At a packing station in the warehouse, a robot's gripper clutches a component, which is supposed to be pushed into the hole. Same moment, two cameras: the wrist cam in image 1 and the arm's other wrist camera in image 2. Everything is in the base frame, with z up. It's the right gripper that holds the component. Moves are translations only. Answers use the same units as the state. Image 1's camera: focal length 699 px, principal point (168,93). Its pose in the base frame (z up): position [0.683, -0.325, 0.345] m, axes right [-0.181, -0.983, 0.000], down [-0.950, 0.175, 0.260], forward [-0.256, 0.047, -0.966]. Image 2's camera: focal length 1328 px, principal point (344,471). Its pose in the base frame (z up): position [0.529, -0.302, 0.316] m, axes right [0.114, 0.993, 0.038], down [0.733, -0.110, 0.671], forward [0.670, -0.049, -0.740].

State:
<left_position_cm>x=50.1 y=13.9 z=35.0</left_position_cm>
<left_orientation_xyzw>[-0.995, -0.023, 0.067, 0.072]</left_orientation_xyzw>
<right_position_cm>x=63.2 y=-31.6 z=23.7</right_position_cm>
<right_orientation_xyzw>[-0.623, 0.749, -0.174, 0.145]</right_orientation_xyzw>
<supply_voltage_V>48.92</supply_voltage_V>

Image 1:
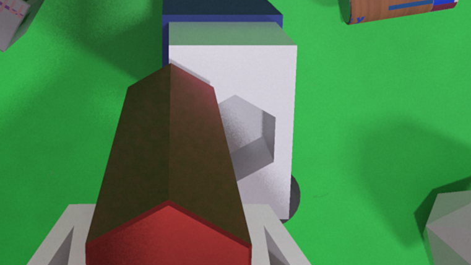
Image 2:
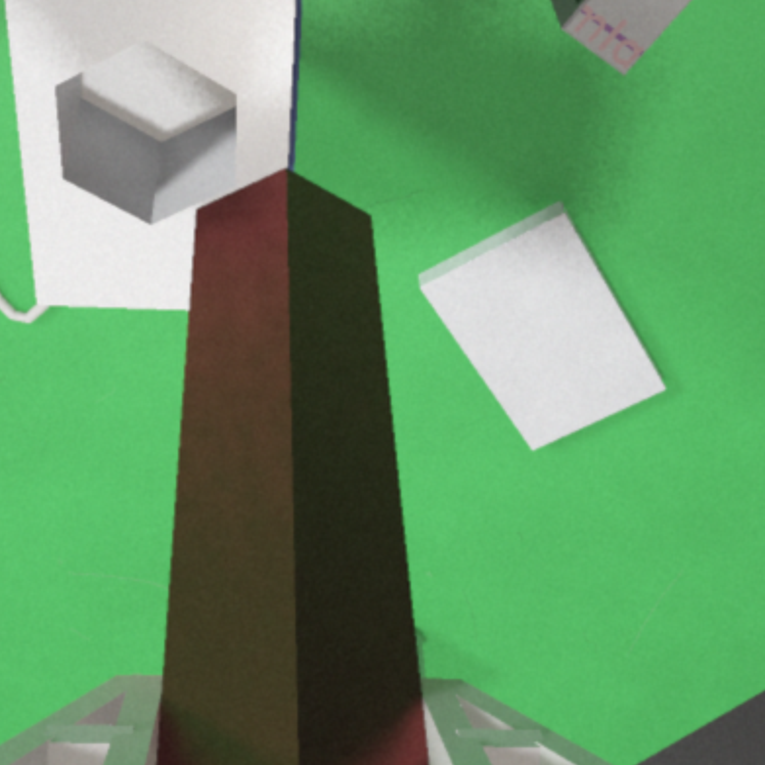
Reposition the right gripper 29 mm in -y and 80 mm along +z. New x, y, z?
x=63.2 y=-34.5 z=31.7
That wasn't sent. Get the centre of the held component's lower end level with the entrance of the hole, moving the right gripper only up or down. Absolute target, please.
x=63.2 y=-31.6 z=22.8
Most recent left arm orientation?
[-0.995, -0.023, 0.067, 0.072]
